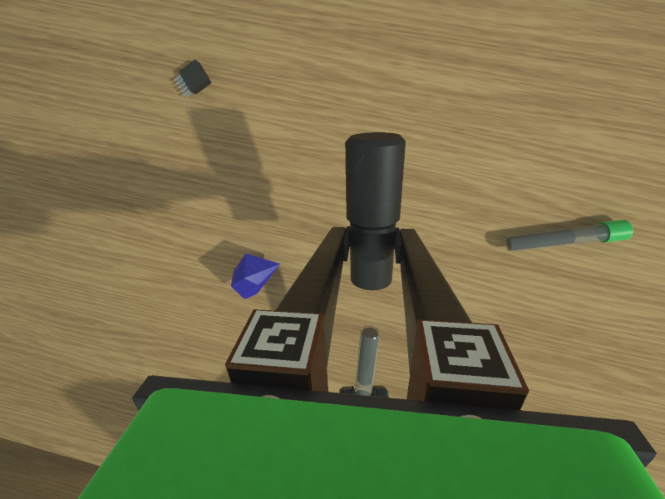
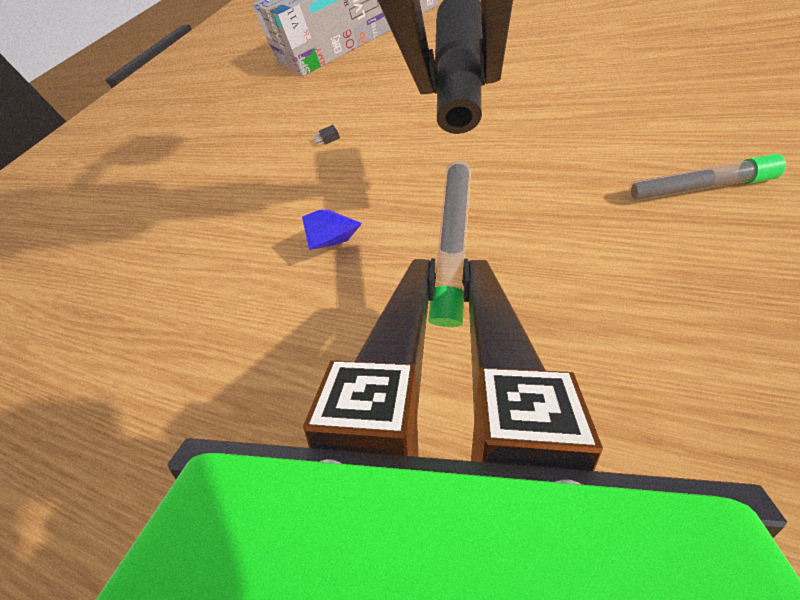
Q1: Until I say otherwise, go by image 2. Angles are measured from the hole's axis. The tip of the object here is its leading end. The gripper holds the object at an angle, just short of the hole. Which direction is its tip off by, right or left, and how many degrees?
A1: Right, 3.8 degrees
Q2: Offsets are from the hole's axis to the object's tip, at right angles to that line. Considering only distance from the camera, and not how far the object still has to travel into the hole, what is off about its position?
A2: It is too close to the camera
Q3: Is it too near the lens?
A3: Yes
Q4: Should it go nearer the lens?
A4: No
